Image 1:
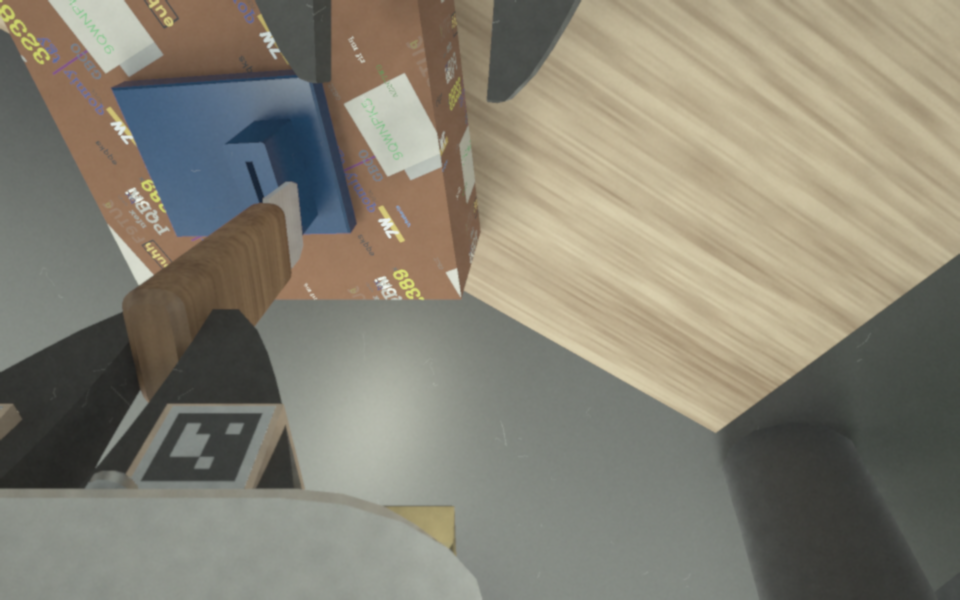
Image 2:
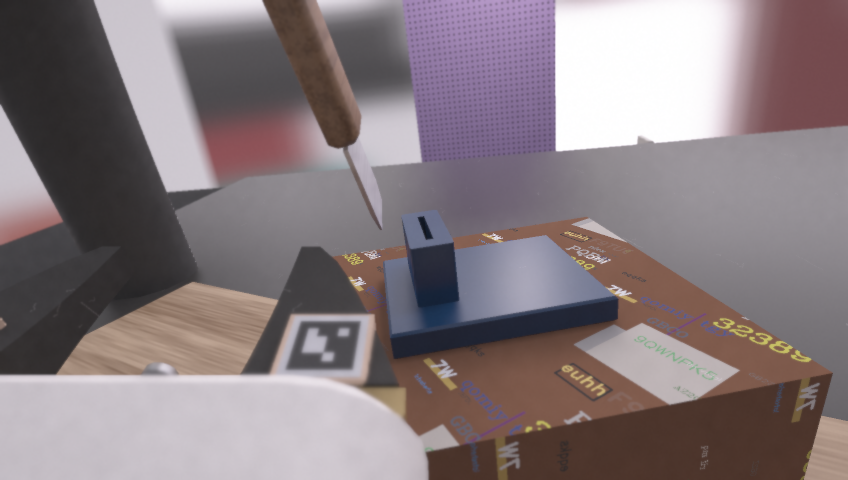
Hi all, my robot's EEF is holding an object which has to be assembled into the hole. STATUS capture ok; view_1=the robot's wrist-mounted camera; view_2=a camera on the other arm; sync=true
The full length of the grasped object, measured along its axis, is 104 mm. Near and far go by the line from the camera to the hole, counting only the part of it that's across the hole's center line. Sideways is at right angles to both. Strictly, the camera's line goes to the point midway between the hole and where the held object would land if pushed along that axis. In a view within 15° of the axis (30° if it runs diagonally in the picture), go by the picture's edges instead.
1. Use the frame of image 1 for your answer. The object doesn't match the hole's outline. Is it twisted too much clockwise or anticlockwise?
clockwise

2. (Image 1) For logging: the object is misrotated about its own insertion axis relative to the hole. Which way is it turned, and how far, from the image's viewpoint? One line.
clockwise 5 degrees

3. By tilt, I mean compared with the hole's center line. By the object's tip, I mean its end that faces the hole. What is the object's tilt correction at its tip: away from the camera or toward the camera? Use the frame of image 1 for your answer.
The tip needs 18° toward the camera.

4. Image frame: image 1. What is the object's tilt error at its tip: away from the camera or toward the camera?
The tip is off by 18° away from the camera.

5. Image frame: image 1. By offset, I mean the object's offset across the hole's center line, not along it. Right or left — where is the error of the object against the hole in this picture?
Right

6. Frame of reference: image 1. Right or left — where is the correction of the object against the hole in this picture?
Left

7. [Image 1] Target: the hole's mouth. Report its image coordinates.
(260, 197)

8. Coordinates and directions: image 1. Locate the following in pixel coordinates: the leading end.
(298, 215)

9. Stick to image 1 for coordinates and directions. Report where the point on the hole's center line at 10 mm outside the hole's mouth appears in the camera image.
(247, 211)

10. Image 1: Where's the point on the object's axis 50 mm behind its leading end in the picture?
(252, 261)

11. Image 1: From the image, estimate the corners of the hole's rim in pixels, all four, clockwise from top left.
(244, 161), (252, 161), (275, 231), (268, 231)

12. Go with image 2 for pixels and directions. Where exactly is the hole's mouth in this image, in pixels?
(424, 227)

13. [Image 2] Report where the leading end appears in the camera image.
(381, 214)

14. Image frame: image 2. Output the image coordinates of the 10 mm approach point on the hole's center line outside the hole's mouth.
(421, 201)

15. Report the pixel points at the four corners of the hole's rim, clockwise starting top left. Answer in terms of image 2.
(417, 217), (423, 216), (433, 238), (425, 239)

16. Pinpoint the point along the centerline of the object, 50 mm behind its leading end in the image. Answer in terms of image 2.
(326, 84)

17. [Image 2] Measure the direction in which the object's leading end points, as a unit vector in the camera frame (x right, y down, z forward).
[0.28, 0.77, 0.58]

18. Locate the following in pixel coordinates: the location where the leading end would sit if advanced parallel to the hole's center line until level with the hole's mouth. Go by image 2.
(383, 229)

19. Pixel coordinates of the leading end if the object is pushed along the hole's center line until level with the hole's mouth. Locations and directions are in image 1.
(305, 206)

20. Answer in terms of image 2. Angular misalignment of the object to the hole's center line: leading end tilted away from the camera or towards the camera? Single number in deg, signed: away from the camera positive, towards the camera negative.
14

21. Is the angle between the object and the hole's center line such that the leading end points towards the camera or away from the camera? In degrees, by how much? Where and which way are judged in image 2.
Away, 14°
